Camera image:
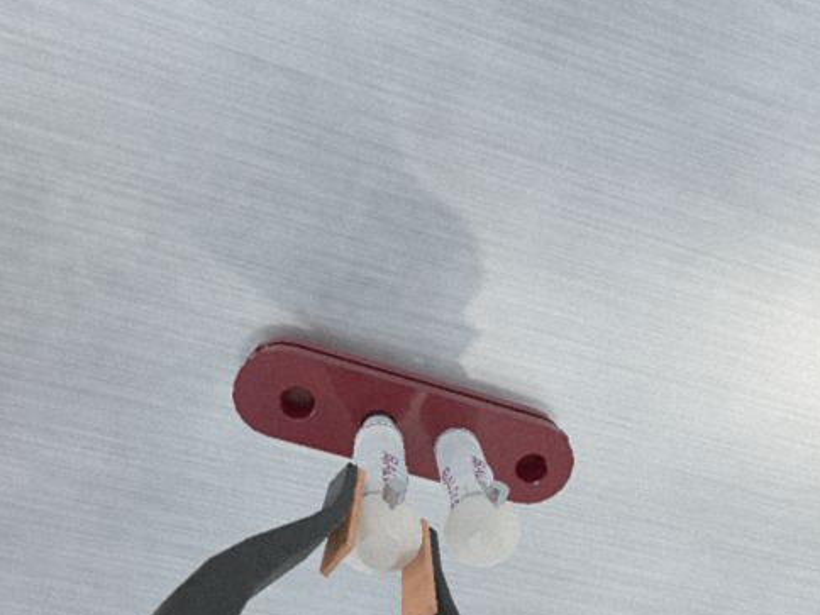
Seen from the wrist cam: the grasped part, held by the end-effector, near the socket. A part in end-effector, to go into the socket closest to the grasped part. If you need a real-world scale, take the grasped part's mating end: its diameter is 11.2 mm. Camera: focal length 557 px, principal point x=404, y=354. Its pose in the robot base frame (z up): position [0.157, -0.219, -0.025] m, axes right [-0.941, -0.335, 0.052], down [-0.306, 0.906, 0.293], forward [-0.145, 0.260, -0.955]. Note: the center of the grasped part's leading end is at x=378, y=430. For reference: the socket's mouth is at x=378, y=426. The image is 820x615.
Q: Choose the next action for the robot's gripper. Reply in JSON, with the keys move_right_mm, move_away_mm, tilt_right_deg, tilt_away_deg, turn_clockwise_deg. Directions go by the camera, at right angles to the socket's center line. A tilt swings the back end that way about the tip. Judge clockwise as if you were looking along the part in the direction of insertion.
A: {"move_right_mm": 0.0, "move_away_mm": 0.0, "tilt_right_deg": 0, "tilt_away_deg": 0, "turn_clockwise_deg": 0}
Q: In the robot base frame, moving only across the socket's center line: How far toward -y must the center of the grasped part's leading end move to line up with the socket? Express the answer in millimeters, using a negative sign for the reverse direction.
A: 0.0
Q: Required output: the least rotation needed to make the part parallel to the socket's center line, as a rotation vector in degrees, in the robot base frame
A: [0, 0, 0]
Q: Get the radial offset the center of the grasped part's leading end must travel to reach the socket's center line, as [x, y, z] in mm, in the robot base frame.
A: [0.0, 0.0, 0.0]
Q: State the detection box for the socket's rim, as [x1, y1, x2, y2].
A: [361, 411, 395, 442]
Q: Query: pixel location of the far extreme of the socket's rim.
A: x=378, y=442
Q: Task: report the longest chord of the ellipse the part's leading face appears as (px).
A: 32 px
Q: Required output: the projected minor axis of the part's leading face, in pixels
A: 29 px
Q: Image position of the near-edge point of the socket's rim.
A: x=378, y=411
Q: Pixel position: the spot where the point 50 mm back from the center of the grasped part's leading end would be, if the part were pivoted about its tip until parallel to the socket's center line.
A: x=380, y=514
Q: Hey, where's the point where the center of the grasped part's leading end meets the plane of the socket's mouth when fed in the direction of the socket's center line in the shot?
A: x=378, y=426
